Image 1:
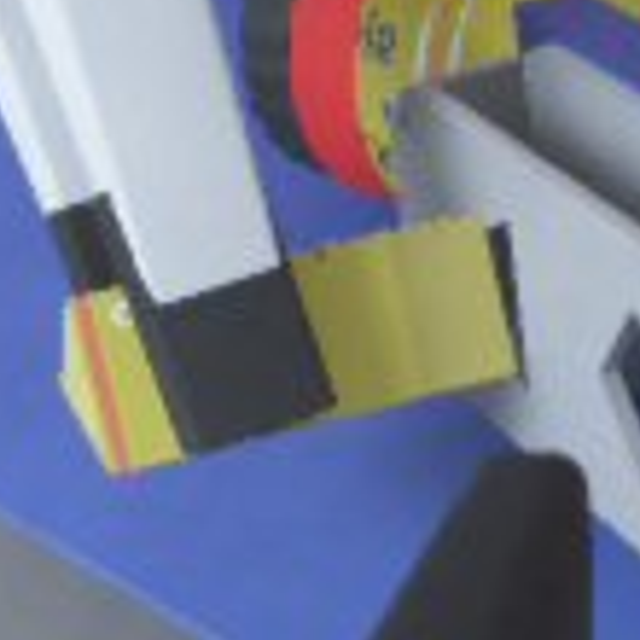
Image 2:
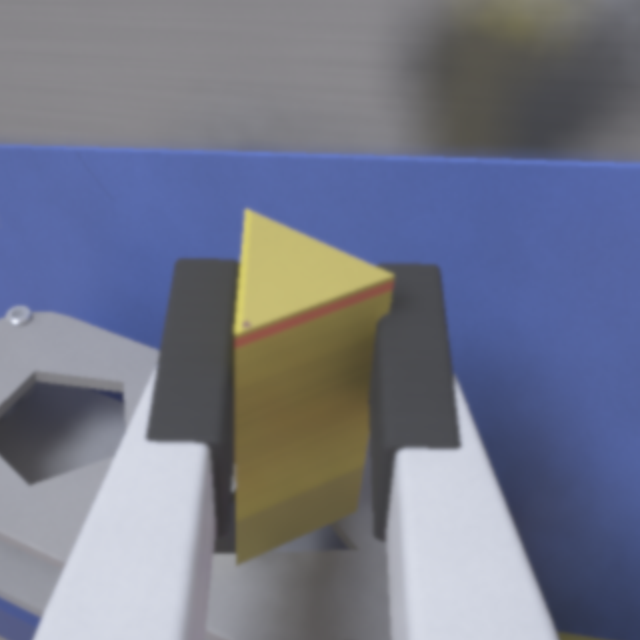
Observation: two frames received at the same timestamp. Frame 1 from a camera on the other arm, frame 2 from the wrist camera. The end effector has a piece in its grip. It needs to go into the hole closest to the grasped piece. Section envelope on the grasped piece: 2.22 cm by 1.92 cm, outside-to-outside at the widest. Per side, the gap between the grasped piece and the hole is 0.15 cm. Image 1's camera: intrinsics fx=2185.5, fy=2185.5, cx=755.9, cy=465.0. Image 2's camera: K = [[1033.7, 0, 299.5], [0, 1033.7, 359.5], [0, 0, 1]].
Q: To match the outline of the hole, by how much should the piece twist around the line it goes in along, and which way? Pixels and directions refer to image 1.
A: Clockwise, 26°.
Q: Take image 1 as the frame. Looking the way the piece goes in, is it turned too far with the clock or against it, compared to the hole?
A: Against it
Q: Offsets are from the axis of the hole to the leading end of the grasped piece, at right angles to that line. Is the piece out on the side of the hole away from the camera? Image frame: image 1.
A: Yes
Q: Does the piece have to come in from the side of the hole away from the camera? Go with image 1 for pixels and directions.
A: Yes
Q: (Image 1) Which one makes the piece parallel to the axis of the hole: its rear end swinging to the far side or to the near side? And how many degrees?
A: 1 degree to the near side
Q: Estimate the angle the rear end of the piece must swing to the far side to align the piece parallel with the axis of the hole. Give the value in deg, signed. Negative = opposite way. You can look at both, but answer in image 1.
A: -1
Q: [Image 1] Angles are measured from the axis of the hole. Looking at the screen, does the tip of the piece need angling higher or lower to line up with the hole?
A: Higher
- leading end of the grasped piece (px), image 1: (482, 293)
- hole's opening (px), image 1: (491, 289)
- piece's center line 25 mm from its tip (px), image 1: (306, 334)
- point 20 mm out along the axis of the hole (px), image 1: (358, 335)
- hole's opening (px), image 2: (271, 512)
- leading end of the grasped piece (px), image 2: (279, 508)
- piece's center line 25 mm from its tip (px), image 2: (284, 416)
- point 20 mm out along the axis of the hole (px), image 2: (271, 431)
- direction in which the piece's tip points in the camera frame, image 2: [-0.04, 0.65, 0.76]
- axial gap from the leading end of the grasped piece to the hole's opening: 1.0 mm
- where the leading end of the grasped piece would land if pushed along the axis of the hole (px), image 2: (279, 512)
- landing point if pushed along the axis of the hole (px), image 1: (489, 290)
